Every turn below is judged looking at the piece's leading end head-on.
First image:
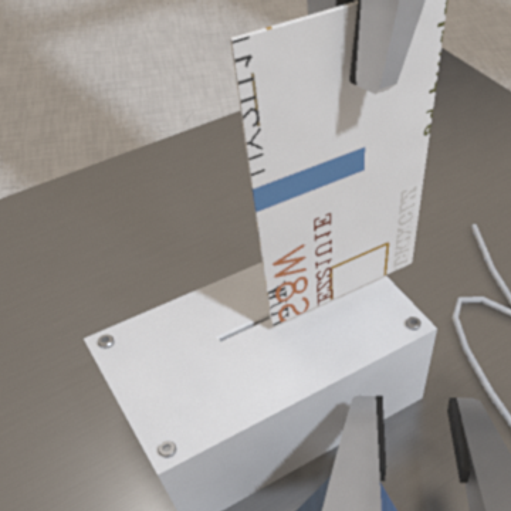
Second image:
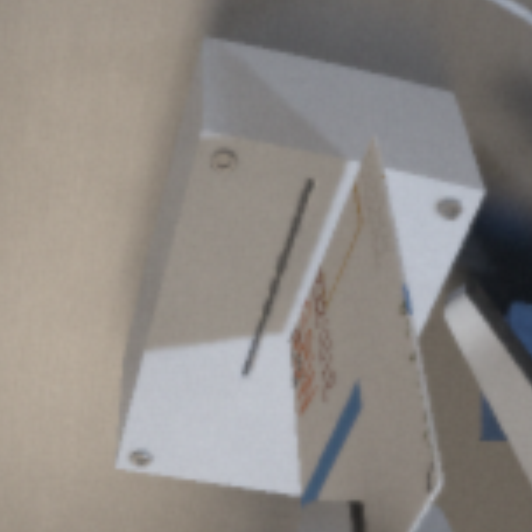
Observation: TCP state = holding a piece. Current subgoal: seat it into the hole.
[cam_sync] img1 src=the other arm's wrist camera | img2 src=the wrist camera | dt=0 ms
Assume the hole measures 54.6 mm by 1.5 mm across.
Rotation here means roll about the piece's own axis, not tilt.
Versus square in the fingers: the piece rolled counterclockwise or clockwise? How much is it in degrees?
counterclockwise, 14°
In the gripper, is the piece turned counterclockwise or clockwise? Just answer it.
counterclockwise
